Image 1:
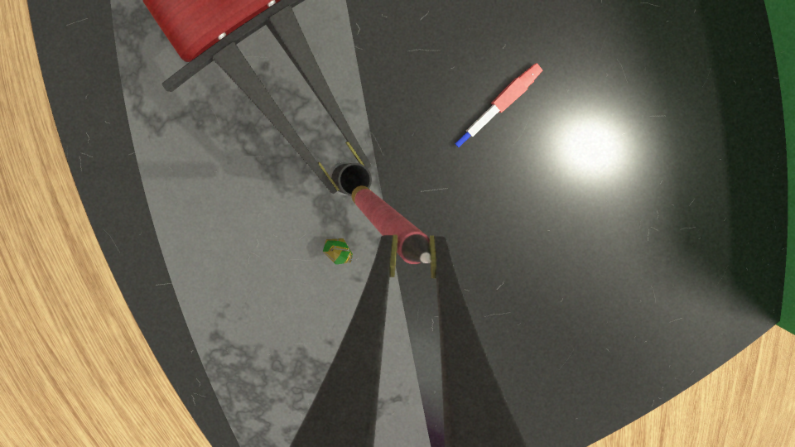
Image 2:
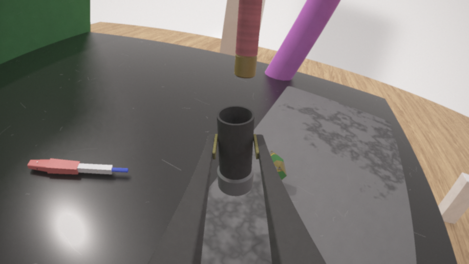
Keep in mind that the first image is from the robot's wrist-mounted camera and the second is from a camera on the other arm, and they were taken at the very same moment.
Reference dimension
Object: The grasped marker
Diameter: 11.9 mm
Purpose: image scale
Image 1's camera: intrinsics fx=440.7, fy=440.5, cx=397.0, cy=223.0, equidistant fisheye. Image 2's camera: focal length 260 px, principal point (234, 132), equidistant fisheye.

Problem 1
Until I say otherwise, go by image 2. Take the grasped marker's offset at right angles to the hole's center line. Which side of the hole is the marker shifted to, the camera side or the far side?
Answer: The far side, 7.5 mm.
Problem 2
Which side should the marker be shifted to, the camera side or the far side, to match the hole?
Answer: The camera side, 7.5 mm.
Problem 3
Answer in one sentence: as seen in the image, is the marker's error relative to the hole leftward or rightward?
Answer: Its error is rightward.
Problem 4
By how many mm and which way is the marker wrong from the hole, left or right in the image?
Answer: 4.8 mm right
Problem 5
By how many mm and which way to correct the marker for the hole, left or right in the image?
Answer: 4.8 mm left
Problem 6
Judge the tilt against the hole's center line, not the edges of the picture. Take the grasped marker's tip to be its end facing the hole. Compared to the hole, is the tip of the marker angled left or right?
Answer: Left.
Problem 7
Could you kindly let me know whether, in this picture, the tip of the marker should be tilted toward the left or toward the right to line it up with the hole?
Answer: The tip should be tilted toward the right.
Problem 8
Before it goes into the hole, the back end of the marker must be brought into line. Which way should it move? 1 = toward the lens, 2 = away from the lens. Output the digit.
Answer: 1
